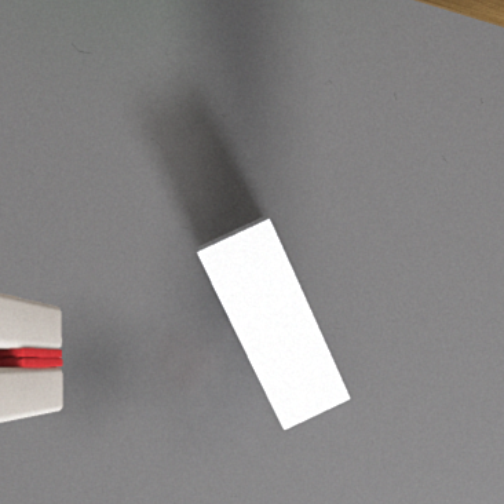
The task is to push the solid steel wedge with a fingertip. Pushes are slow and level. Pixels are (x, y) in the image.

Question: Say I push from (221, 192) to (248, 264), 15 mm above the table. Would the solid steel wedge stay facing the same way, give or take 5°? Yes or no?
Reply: Yes

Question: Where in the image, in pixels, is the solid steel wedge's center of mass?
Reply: (264, 302)

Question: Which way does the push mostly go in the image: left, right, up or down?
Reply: down
